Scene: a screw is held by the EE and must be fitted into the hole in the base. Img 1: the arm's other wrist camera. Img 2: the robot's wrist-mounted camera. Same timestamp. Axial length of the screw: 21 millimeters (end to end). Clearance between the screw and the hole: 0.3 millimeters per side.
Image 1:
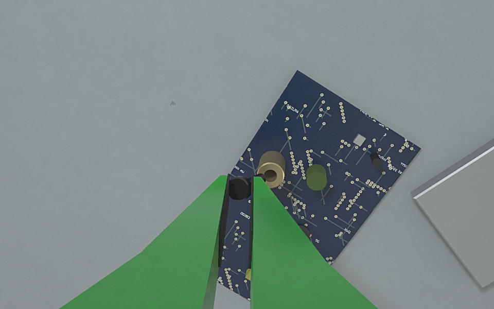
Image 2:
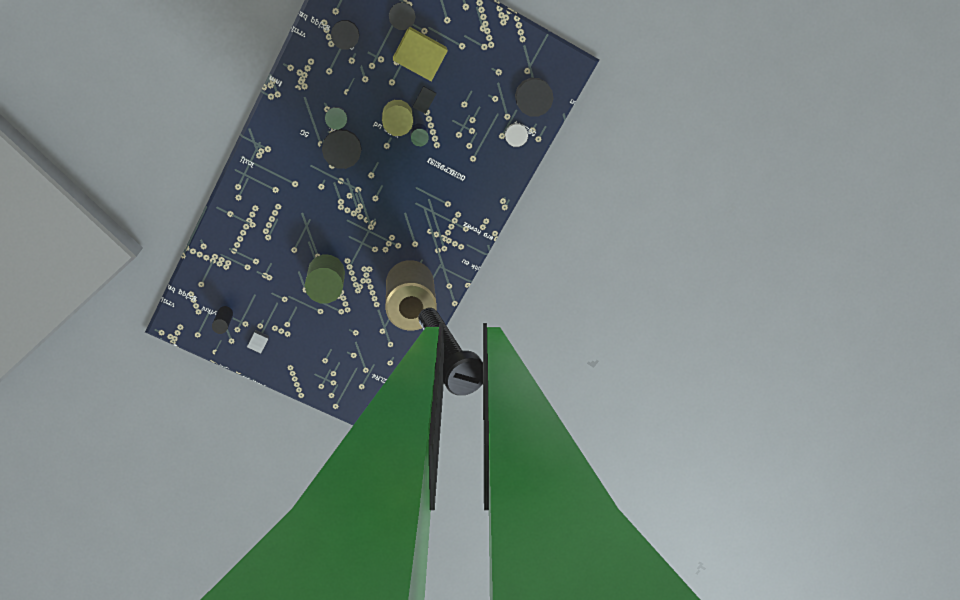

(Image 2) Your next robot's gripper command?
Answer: Tilt the screw's back end 15.8° to the left and 10.8° toward the viewer, pivoting on its tip. Shift the screw 3 mm to the left. Then guide it straight in.
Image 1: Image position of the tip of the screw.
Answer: [261, 178]
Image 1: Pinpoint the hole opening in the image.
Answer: [270, 175]
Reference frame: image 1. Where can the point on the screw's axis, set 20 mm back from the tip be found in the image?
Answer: [239, 188]
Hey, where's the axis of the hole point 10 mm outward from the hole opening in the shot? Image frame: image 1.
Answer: [268, 186]
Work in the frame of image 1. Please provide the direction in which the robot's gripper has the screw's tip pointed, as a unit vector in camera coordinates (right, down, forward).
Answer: [0.36, -0.11, 0.93]
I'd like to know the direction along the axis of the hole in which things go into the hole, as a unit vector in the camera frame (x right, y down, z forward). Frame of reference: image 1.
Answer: [0.09, -0.31, 0.95]
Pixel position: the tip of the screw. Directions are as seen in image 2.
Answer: [427, 316]
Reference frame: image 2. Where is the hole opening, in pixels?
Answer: [411, 307]
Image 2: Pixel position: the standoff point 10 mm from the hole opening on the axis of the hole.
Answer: [411, 327]
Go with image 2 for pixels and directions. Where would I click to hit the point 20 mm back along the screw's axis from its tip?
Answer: [464, 374]
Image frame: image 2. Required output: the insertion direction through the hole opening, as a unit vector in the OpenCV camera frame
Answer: [-0.08, -0.35, 0.93]
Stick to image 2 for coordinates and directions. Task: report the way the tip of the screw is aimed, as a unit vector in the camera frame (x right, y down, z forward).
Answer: [-0.35, -0.48, 0.80]
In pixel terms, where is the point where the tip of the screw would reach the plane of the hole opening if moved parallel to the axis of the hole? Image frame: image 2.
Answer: [427, 308]
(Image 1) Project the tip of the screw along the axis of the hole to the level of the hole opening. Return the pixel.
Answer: [261, 174]
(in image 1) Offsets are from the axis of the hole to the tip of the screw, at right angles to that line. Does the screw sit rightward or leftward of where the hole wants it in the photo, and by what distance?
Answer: Leftward, 3 mm
